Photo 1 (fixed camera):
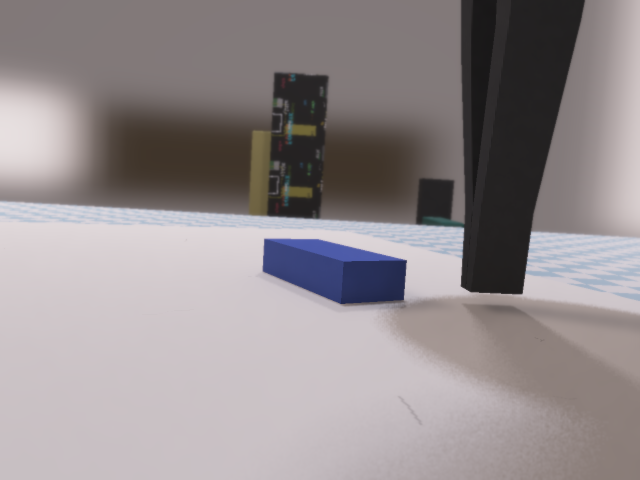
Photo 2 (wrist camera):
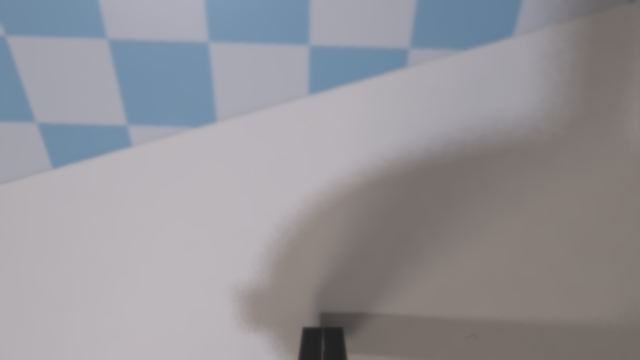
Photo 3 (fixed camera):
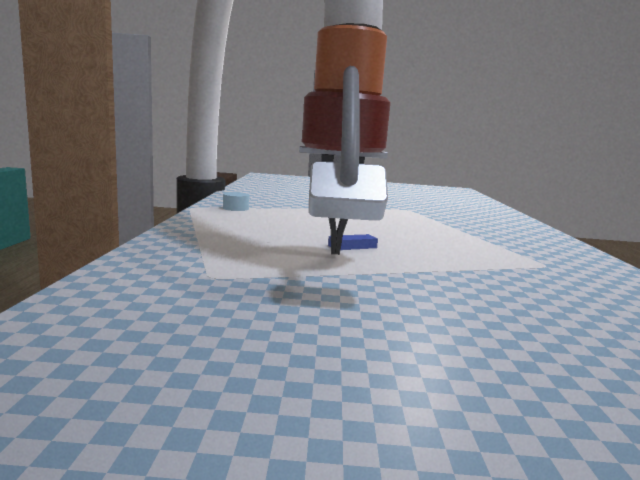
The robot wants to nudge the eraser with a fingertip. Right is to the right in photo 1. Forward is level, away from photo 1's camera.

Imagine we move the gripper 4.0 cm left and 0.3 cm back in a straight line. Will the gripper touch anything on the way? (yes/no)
yes
